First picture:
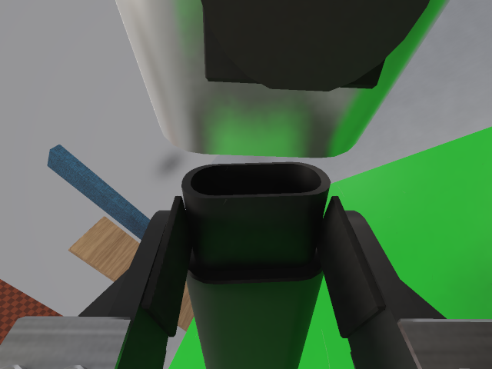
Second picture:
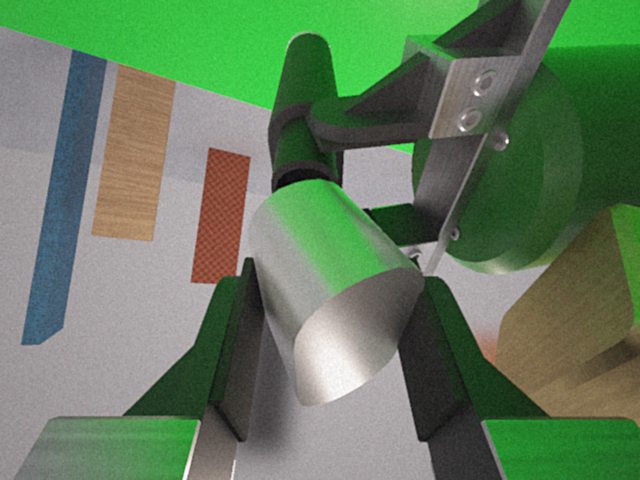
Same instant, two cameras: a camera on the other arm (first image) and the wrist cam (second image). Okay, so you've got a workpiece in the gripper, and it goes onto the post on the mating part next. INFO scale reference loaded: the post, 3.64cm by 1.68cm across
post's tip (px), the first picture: [255, 177]
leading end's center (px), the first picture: [259, 117]
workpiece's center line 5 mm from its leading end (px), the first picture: [262, 97]
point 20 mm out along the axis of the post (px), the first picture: [257, 92]
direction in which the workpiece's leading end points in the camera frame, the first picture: [-0.03, 0.57, 0.82]
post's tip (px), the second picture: [306, 218]
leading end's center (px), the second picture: [301, 258]
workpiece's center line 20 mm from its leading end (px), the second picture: [343, 329]
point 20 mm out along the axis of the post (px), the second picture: [305, 278]
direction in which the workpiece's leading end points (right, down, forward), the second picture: [-0.42, -0.62, 0.66]
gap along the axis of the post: 14.8 mm
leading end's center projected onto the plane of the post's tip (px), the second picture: [303, 216]
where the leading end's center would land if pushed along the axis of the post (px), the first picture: [258, 175]
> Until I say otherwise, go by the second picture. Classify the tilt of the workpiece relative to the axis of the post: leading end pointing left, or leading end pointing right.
left
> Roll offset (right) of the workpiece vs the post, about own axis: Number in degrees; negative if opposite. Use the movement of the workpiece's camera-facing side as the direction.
2.8
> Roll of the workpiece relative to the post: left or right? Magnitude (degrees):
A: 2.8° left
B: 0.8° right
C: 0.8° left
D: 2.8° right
D
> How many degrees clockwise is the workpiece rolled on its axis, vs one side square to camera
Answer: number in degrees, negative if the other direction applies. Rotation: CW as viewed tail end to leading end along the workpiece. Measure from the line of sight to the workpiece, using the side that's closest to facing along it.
18.8
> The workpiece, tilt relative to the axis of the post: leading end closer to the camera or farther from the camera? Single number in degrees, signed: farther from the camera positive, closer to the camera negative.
3.9
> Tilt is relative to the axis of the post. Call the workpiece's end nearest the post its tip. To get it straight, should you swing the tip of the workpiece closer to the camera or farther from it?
closer
